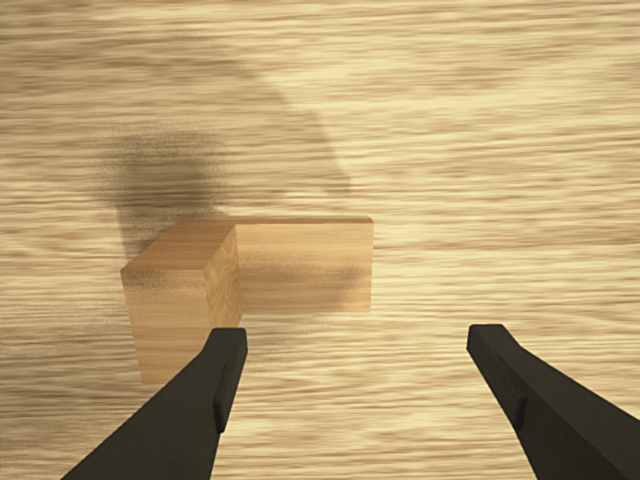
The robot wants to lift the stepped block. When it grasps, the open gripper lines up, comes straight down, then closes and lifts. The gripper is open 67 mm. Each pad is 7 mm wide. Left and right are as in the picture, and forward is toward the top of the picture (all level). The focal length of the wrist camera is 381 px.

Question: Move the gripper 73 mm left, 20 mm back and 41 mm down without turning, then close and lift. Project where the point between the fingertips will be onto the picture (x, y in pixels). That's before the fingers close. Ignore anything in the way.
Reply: [174, 322]

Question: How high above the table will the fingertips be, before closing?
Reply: 68 mm

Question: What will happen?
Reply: It's held firmly, and lifts cleanly.

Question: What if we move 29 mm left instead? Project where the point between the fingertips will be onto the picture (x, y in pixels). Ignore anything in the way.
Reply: [260, 338]

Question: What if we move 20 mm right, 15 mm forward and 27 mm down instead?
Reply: [406, 258]

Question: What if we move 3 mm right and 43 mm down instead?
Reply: [355, 278]

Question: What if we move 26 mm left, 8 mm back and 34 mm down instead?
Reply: [283, 307]
